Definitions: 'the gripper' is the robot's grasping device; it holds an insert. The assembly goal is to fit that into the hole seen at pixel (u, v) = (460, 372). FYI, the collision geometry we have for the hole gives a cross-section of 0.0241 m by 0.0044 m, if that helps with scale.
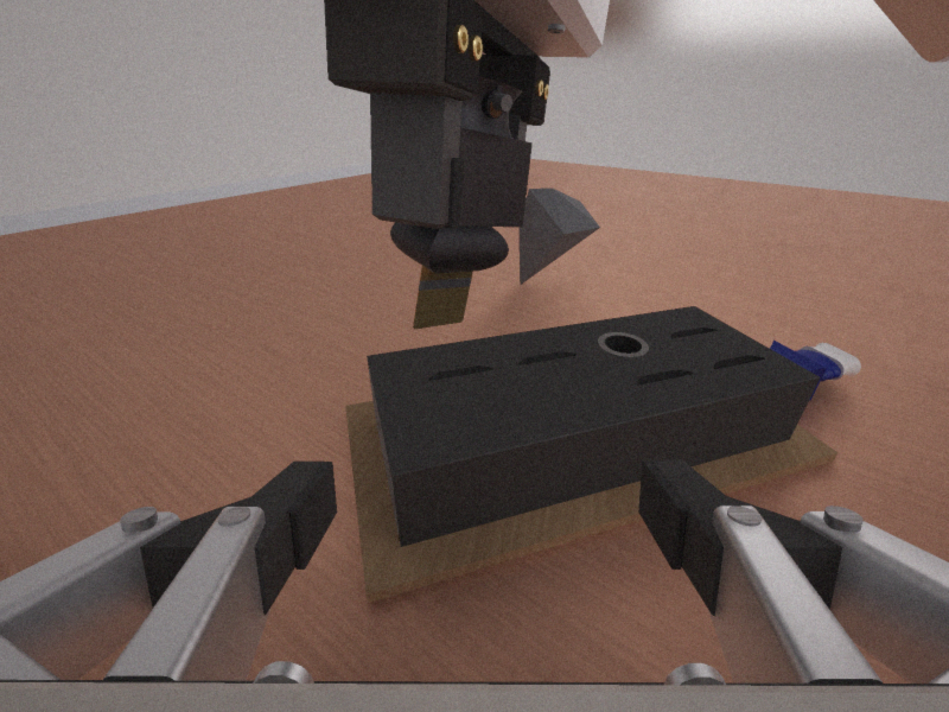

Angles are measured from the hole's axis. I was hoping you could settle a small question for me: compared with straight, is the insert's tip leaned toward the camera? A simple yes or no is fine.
Yes

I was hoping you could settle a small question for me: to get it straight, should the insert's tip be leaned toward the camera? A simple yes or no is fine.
No

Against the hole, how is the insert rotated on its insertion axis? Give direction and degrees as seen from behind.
Anticlockwise 22°

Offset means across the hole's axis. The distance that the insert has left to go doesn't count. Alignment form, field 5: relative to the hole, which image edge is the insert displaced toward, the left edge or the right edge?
Left edge

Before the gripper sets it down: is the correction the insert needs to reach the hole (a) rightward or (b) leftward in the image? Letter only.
a

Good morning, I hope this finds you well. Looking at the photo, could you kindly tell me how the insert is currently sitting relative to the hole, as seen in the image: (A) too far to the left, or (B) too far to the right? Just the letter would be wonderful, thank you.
A

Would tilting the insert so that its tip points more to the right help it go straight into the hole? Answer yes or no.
yes

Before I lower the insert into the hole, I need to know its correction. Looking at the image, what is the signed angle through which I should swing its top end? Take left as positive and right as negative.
11°

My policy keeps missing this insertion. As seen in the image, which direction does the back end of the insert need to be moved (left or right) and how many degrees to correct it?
Left, 11 degrees

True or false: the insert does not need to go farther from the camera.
True
